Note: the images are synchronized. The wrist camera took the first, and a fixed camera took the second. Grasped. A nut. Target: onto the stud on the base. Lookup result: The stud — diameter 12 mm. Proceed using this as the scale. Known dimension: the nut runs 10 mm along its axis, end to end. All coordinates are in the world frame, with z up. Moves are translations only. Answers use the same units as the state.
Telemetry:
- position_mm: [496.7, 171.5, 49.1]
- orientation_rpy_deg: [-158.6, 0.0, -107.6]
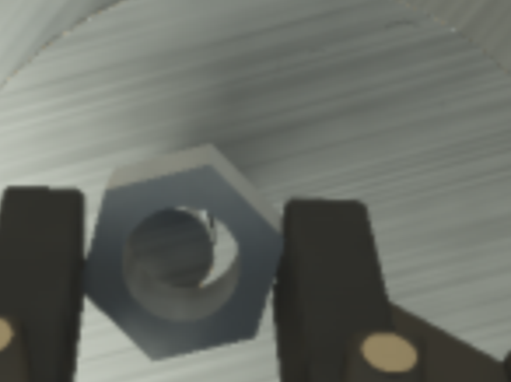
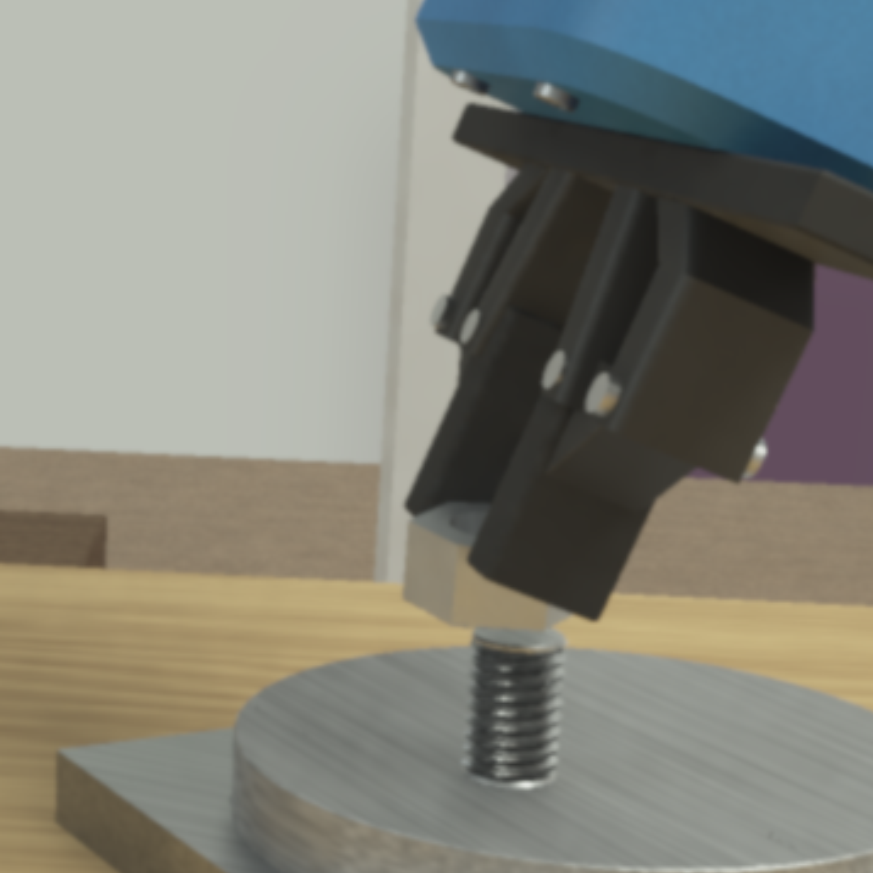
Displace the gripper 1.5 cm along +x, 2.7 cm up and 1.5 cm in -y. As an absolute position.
[511.7, 156.5, 76.1]
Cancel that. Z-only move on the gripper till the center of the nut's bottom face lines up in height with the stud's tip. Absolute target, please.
[496.7, 171.5, 46.0]
